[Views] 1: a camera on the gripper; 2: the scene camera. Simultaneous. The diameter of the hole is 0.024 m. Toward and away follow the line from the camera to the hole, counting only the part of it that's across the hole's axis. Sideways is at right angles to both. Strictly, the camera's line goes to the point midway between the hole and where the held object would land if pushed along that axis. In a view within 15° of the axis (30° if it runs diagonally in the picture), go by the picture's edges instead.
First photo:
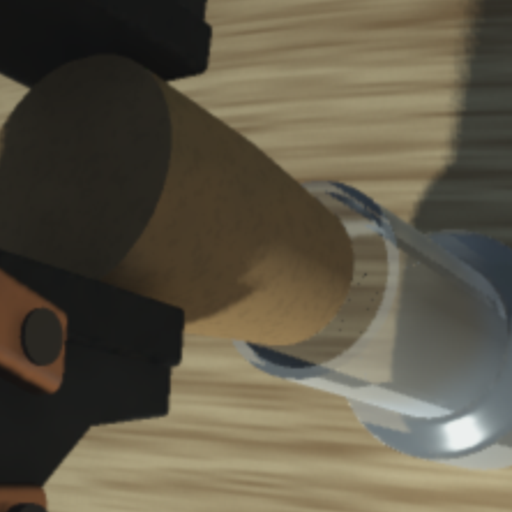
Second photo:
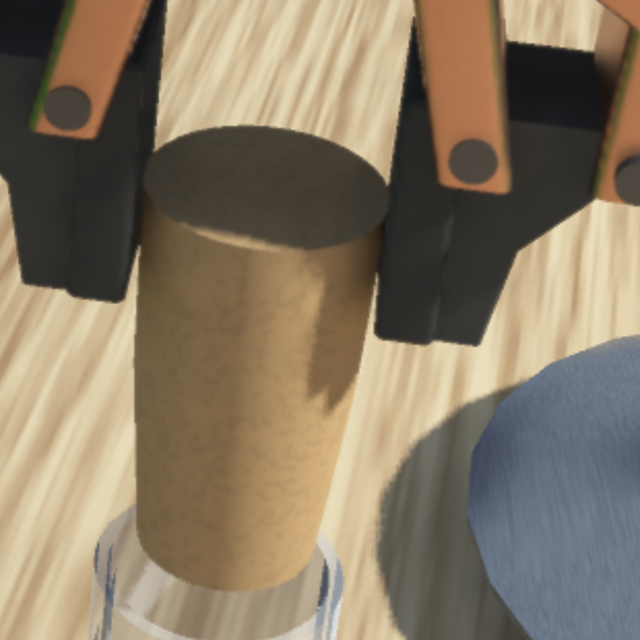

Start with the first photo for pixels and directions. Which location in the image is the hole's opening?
(305, 278)
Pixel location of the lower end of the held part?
(286, 272)
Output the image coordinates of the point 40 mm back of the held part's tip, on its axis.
(87, 181)
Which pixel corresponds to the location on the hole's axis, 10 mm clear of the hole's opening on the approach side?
(266, 260)
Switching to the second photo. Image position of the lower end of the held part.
(225, 532)
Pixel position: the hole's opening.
(218, 567)
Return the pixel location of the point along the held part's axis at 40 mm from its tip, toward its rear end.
(263, 210)
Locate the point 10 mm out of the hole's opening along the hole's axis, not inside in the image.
(227, 492)
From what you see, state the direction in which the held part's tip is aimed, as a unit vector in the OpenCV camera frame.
[-0.08, 0.89, 0.45]
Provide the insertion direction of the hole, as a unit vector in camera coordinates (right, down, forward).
[-0.08, 0.89, 0.45]
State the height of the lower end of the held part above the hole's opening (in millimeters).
5 mm
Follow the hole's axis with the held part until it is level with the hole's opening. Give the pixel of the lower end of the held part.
(221, 567)
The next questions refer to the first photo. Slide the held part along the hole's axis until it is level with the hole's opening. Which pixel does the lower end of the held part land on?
(304, 280)
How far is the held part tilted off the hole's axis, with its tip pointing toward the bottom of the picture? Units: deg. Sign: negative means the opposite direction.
0
